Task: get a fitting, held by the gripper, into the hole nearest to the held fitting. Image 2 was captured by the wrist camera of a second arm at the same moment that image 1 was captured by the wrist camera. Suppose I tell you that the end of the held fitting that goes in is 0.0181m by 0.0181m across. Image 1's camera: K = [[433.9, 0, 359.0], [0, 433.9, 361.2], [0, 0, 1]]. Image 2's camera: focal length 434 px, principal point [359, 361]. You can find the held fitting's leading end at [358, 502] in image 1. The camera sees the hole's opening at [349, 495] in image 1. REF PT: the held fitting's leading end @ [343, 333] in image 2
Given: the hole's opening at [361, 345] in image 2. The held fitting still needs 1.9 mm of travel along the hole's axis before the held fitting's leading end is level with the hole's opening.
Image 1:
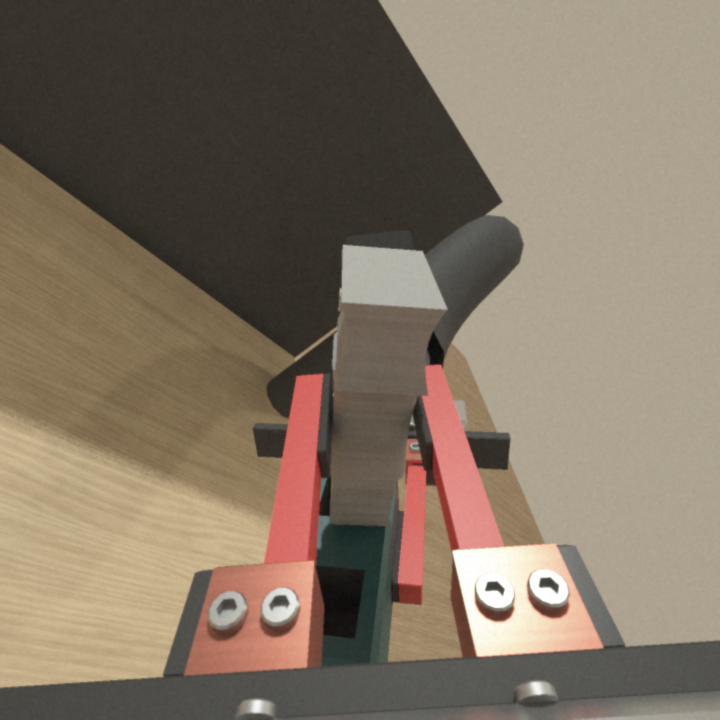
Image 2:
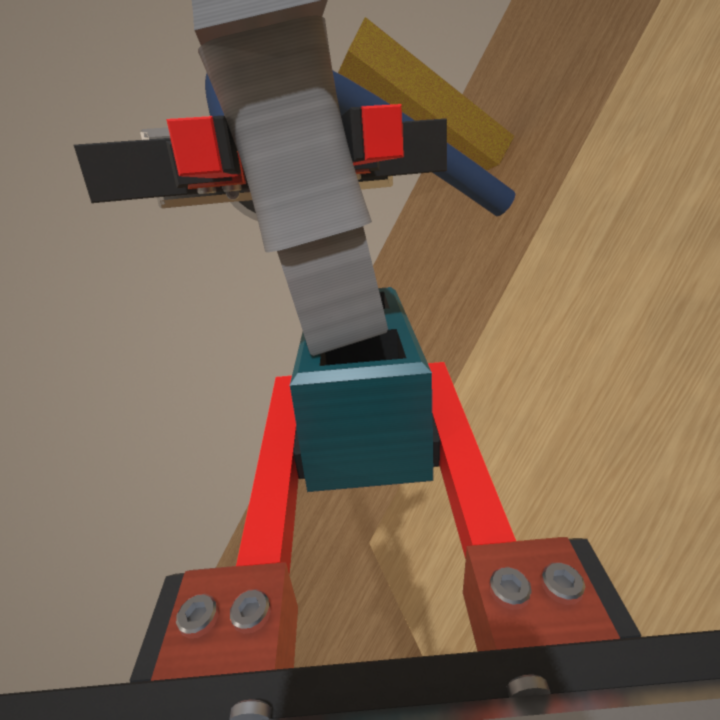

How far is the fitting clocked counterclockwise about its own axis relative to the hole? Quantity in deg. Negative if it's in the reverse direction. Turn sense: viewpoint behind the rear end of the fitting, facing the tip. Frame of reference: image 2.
+10
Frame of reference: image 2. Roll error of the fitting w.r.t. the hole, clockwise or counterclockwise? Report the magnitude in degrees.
counterclockwise, 10°
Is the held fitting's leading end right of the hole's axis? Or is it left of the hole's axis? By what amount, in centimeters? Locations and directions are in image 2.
left, 0.39 cm
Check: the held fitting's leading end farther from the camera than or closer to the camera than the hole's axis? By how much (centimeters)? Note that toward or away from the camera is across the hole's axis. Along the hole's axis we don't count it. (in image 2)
farther, 0.46 cm
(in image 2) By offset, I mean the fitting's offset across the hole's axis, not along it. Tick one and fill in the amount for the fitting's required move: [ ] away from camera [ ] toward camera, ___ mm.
Toward camera, 4.6 mm
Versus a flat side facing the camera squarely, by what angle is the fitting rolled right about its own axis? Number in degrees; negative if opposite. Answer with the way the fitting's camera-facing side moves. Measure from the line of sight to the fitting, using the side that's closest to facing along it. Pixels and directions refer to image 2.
+5
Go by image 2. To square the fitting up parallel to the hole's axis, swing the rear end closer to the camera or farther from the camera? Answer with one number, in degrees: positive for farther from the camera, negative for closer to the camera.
-1
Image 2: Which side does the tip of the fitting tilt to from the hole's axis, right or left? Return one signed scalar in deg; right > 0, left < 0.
+10
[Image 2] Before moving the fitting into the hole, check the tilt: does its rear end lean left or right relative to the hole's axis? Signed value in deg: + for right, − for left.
-10
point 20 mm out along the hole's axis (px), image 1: [343, 451]
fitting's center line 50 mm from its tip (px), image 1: [374, 379]
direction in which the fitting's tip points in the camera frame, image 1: [-0.09, 0.83, 0.55]
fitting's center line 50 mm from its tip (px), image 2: [277, 99]
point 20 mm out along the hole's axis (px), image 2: [353, 259]
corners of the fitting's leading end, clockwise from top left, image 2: [306, 333], [369, 313], [386, 332], [313, 355]
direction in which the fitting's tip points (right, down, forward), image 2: [0.25, 0.89, 0.39]
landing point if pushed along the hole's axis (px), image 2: [344, 340]
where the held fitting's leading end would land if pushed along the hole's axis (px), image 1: [358, 506]
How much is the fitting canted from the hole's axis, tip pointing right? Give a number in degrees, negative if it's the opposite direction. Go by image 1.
-9
